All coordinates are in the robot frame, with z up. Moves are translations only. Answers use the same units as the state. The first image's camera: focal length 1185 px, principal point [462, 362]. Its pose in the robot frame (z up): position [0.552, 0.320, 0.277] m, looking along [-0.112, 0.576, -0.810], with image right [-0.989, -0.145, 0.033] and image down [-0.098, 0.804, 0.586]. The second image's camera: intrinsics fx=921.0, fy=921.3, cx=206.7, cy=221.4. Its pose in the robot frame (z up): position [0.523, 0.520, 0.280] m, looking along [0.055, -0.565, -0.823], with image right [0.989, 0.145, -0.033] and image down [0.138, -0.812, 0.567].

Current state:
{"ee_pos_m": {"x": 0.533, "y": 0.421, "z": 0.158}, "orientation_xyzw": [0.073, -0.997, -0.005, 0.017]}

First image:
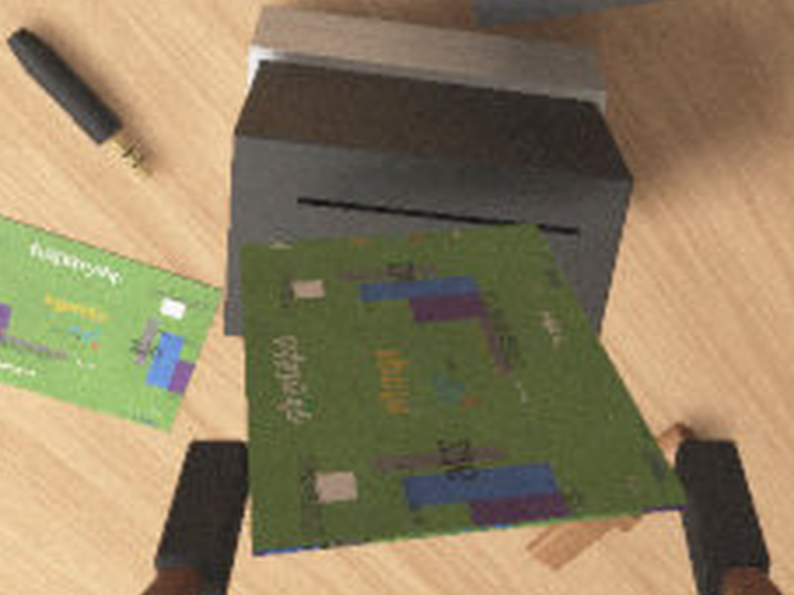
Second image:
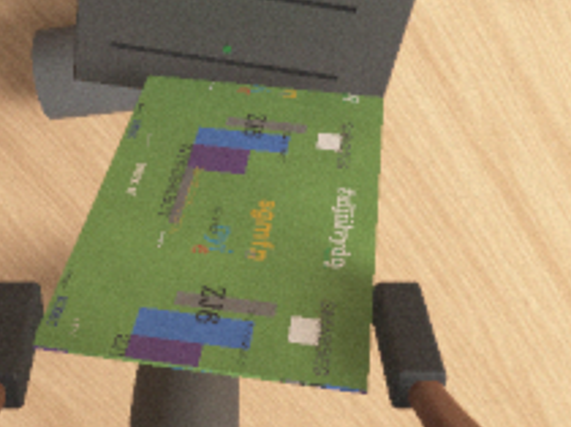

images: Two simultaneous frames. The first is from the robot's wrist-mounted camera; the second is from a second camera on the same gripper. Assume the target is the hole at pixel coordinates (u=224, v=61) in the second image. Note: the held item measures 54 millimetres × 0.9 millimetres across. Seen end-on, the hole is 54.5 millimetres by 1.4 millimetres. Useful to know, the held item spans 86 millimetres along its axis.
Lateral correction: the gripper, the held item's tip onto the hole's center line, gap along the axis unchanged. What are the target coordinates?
{"x": 0.523, "y": 0.420, "z": 0.158}

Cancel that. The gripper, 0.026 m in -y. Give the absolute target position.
{"x": 0.533, "y": 0.395, "z": 0.158}
